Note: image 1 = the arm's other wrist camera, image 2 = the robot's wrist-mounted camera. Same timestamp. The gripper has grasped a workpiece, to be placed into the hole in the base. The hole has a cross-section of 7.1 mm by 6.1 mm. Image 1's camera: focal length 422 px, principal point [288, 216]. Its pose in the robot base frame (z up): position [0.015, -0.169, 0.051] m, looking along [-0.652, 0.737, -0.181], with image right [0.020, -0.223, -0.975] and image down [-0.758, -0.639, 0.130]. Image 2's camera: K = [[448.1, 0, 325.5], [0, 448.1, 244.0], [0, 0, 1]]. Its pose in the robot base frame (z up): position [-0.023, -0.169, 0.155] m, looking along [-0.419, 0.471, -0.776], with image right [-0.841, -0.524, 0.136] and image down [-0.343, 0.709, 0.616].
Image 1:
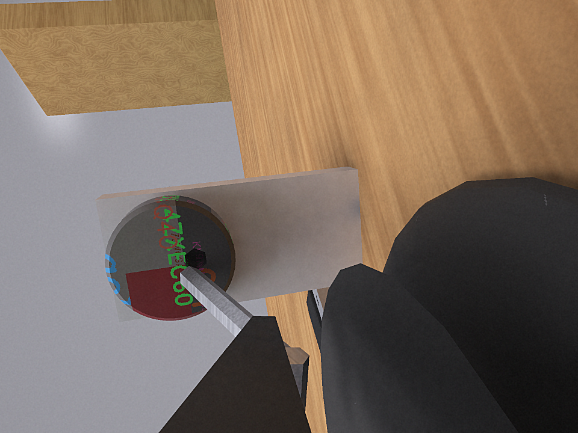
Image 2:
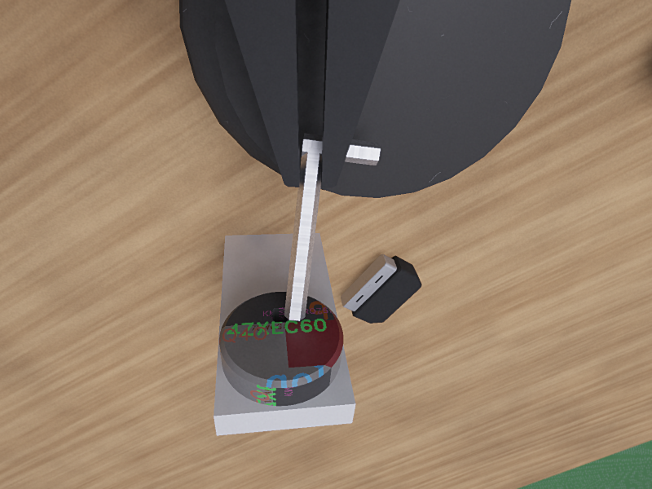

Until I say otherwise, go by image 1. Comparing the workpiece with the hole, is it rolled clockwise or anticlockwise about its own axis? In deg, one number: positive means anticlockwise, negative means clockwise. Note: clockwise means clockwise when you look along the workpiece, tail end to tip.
-6

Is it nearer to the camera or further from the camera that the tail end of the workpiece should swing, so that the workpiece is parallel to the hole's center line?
Nearer

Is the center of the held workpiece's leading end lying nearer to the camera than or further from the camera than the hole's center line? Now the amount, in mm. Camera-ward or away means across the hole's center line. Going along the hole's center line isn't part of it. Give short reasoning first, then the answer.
Image 1: tip at [188, 275], hole at [195, 259]
Image 2: tip at [294, 317], hole at [280, 314]
Let g be the gap along the axis, d the offset away from image 1's camera, and s the offset to the right in image 1
s ≈ -1.8 mm
In image 1 it looks 4.8 mm out along the axis: 0.3 g + 0.95 d + 0.02 s = 4.8
In image 2 it looks -0.9 mm out along the axis: 0.68 g - 0.08 d + 0.73 s = -0.9
Solving: g = 1.2 mm, d = 4.7 mm
Answer: 4.7 mm further

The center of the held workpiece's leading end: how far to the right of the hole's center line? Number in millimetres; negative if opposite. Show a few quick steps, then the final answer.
Tip at [188, 275], hole at [195, 259]
Gap along the axis ≈ 1.2 mm
Pushed straight in, it lands at [188, 274]
Its miss has a component of 6.2 px to the left
Scale that way ≈ 3.4 px/mm
Offset = 6.2 / 3.4 = 1.8 mm
Answer: -1.8

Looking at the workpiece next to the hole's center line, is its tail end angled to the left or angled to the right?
Right
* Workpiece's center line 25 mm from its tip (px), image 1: [227, 311]
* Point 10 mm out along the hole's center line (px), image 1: [195, 270]
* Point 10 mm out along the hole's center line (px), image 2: [280, 292]
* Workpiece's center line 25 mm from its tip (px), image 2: [303, 240]
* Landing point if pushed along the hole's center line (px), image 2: [294, 320]

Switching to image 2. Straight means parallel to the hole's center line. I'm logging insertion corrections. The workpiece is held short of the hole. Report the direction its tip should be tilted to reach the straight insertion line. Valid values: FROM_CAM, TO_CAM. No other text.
FROM_CAM

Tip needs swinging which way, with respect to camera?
Away from the camera.
